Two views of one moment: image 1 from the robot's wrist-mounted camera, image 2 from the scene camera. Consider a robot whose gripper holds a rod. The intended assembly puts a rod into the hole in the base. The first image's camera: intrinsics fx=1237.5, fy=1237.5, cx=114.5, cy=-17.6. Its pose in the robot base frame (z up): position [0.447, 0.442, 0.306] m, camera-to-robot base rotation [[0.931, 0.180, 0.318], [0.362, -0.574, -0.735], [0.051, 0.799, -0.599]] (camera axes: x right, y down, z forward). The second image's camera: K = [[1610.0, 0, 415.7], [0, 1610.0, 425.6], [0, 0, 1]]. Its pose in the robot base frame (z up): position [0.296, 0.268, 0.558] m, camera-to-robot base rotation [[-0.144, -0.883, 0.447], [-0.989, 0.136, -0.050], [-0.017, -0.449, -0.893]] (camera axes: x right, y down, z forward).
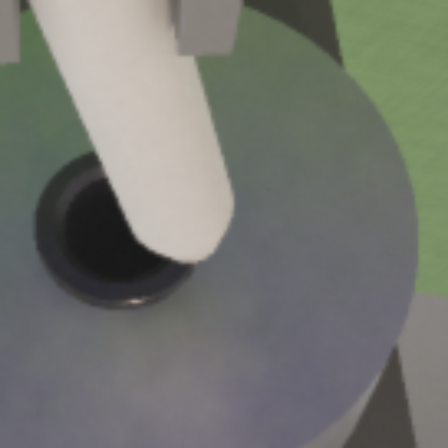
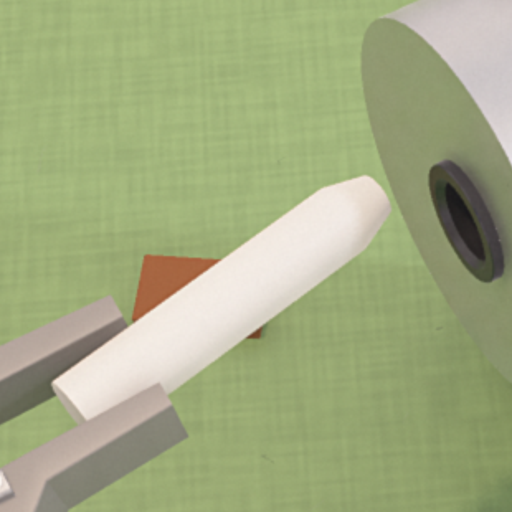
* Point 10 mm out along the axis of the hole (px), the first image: (120, 198)
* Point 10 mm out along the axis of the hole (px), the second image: (427, 240)

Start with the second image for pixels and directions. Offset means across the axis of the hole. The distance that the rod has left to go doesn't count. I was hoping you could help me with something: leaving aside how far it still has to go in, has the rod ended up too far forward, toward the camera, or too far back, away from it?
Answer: forward
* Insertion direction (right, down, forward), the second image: [0.87, -0.45, 0.21]
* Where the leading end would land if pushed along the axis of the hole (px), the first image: (185, 272)
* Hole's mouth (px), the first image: (119, 221)
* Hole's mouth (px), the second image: (459, 224)
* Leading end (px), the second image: (376, 194)
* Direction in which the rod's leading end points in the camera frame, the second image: [0.75, -0.59, 0.28]
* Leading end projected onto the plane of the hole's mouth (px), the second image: (436, 166)
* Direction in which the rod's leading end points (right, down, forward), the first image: [0.20, 0.58, 0.79]

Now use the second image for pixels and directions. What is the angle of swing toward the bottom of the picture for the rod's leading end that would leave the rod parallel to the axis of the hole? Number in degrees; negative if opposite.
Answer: 10

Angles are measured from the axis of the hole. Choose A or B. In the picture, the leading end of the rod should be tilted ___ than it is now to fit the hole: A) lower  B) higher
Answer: A

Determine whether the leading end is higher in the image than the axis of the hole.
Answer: Yes

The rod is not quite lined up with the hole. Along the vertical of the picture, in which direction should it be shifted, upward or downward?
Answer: Downward
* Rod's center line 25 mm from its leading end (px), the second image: (303, 247)
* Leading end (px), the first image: (189, 232)
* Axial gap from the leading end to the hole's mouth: 18.4 mm

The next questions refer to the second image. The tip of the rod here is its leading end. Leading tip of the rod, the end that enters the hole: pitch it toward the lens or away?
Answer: Toward the lens

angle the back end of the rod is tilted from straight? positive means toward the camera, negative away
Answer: +6°
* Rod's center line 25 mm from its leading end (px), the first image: (167, 171)
